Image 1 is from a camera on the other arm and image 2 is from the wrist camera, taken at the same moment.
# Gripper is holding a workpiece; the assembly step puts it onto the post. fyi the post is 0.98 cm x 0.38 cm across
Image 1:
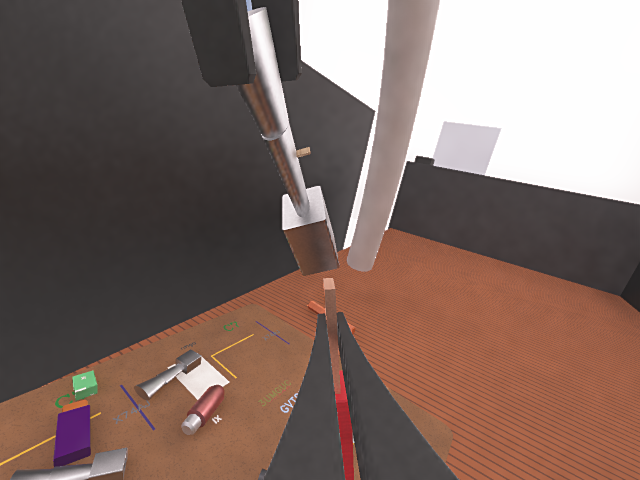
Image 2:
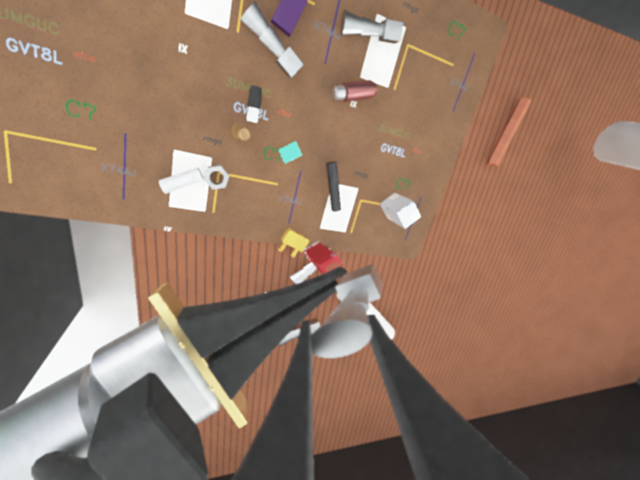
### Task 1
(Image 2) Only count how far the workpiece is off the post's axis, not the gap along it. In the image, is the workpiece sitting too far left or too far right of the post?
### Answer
Right
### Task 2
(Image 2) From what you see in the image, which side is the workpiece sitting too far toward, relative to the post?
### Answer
The right
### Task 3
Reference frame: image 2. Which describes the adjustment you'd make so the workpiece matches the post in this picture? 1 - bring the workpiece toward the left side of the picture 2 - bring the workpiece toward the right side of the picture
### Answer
1
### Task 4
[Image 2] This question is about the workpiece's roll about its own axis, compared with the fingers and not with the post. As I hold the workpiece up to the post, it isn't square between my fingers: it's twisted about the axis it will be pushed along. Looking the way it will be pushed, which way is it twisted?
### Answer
Counterclockwise
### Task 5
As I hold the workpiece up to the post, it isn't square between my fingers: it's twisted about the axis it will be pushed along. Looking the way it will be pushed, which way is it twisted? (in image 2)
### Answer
Counterclockwise
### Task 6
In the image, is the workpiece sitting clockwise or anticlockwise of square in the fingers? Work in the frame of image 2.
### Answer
anticlockwise
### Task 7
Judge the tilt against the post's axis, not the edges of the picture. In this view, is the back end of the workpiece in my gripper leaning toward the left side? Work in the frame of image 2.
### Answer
Yes
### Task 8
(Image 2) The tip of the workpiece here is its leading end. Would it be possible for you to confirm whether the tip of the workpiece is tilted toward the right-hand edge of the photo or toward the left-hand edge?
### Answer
It is tilted toward the right-hand edge.
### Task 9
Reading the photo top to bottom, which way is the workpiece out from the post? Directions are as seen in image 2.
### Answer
Toward the top
